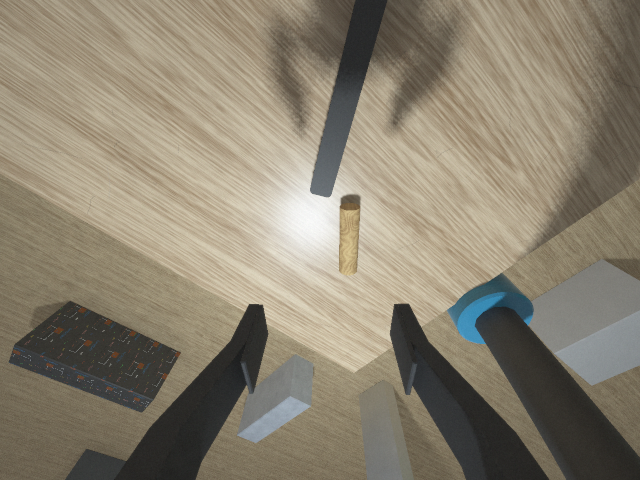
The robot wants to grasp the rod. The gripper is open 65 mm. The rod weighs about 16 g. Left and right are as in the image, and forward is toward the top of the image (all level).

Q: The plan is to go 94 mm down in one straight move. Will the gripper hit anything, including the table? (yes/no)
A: no
